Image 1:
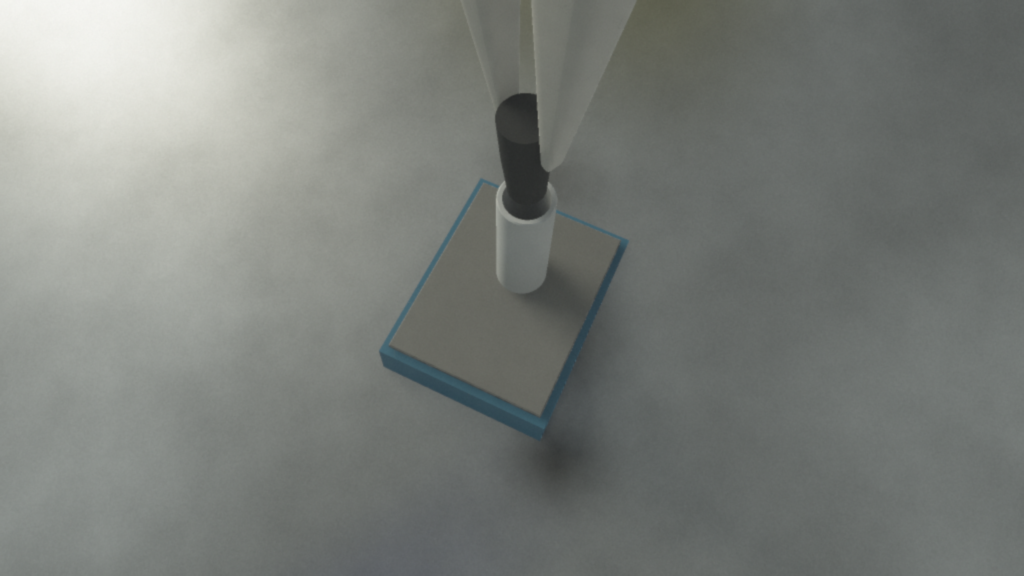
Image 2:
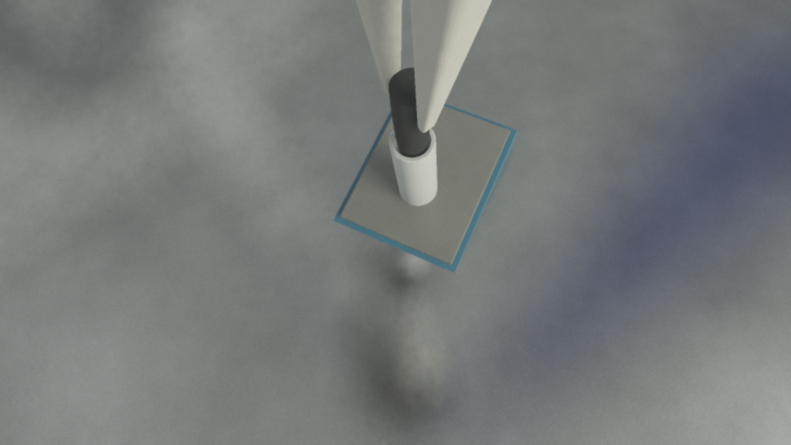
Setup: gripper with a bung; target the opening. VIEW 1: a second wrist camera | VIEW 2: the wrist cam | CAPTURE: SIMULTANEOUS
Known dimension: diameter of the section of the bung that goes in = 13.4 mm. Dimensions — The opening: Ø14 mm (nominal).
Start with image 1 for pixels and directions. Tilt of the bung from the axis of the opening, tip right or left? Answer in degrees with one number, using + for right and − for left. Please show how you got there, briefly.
Tip at (526, 187)
30 mm back along its center line: (525, 124)
If it were straight, that would be at (532, 119)
The difference has a component of 6.3 px left
At about 4.22 px/mm, that's 6.3 / 4.22 = 1.5 mm
Its tail end leans asin(1.5 / 30) = 3° that way, so its tip points right
=> 3

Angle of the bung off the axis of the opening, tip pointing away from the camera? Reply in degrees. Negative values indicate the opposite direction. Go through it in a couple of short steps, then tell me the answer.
Tip at (526, 187)
30 mm back along its center line: (525, 124)
If it were straight, that would be at (532, 119)
The difference has a component of 5.7 px towards the camera
At about 3.43 px/mm, that's 5.7 / 3.43 = 1.7 mm
Its tail end leans asin(1.7 / 30) = 3° that way, so its tip points away from the camera
=> 3

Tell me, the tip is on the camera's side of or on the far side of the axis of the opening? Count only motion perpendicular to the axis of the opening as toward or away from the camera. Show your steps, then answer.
Image 1: tip at (526, 187), opening at (526, 198)
Image 2: tip at (412, 140), opening at (412, 140)
Let g be the gap along the axis, d the offset away from image 1's camera, and s the offset to the right in image 1
s ≈ -0.2 mm
In image 1 it looks 3.2 mm out along the axis: 0.52 g + 0.85 d = 3.2
In image 2 it looks -0.1 mm out along the axis: 0.45 g - 0.88 d + 0.15 s = -0.1
Solving: g = 3.3 mm, d = 1.8 mm
=> Far side
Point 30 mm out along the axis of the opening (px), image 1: (531, 133)
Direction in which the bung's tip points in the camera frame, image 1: [0.02, 0.37, 0.93]
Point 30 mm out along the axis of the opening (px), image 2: (406, 97)
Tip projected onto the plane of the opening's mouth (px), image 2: (412, 144)
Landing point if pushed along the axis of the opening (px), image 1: (526, 193)
